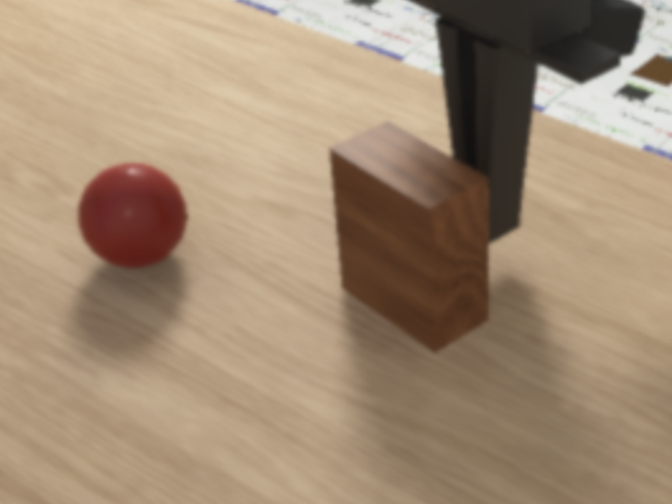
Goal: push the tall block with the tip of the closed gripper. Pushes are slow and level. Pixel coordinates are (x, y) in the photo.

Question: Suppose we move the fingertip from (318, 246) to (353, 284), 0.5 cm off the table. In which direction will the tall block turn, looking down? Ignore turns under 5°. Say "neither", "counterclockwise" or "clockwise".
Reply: counterclockwise
